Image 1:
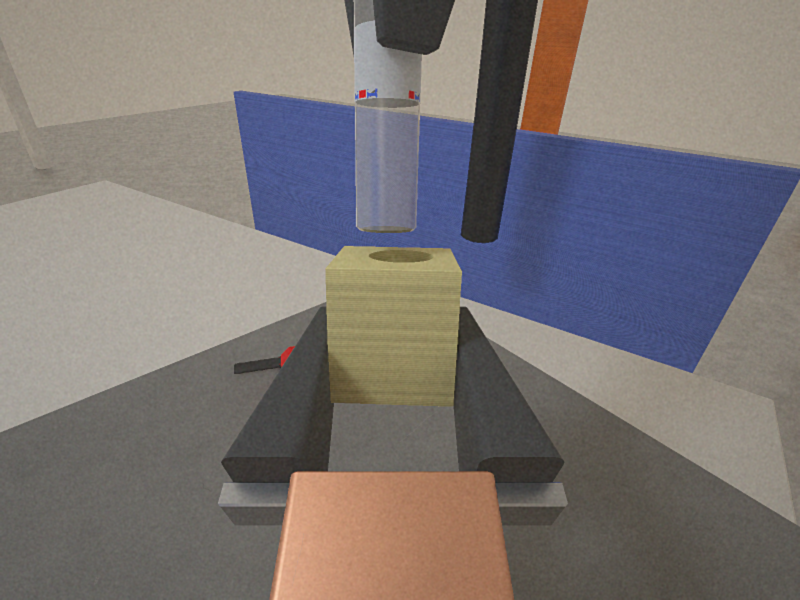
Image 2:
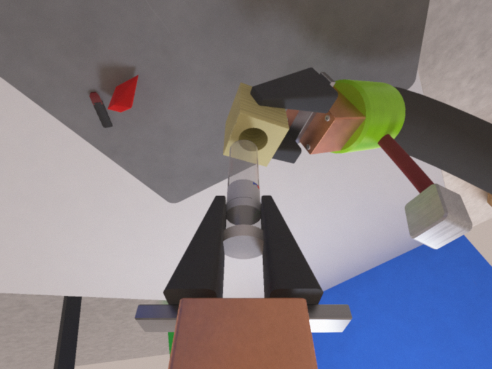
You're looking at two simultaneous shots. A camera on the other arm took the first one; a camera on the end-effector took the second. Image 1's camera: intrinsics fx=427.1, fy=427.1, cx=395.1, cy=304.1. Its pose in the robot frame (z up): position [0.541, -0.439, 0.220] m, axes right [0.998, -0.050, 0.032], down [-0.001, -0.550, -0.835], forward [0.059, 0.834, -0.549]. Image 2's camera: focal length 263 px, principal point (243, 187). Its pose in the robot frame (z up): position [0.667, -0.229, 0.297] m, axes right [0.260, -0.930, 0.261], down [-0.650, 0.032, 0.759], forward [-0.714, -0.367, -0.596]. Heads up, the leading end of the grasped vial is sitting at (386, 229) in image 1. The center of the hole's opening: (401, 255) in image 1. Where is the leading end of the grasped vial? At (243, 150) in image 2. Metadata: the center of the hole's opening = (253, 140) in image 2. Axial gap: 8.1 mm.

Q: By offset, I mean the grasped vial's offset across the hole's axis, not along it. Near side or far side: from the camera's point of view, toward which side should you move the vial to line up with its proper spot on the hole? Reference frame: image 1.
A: Near side

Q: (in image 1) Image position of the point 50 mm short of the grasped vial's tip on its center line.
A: (387, 67)

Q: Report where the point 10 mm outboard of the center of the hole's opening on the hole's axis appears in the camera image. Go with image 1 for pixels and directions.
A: (401, 226)

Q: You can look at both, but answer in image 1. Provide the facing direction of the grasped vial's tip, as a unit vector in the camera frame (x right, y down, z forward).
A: [-0.02, 0.95, 0.30]

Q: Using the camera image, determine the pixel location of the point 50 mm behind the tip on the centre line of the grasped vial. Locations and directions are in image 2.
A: (243, 202)

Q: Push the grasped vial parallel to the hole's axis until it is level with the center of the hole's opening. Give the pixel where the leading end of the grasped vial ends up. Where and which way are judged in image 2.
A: (243, 143)

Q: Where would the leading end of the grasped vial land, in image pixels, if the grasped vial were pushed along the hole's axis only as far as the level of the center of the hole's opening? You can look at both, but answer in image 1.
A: (386, 252)

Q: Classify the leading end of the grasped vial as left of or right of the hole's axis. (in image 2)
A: left

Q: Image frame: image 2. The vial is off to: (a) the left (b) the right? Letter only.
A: a
